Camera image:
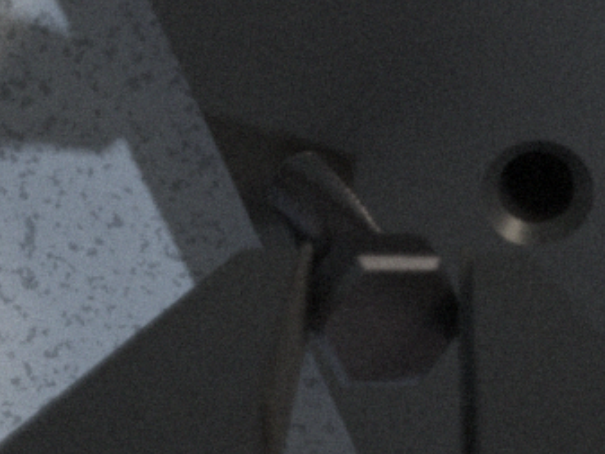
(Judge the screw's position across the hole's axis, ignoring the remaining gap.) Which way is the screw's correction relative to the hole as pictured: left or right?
Right

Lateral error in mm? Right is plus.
-25 mm

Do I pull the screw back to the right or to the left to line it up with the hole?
right

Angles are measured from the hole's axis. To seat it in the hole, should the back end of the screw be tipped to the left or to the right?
left
